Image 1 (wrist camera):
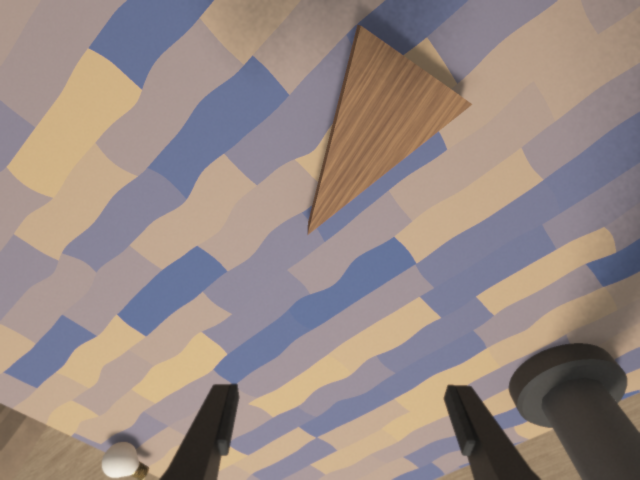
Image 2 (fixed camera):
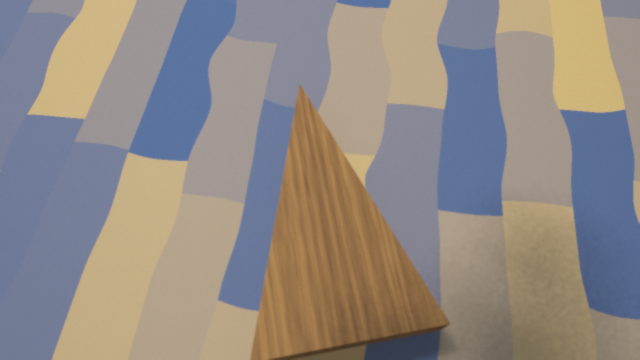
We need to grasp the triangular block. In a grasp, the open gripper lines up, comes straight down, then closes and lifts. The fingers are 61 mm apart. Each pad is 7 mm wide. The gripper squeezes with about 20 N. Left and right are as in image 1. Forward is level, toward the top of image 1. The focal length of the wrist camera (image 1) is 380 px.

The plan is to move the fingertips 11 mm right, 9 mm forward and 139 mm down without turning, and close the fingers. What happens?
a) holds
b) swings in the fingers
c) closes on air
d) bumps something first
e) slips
a
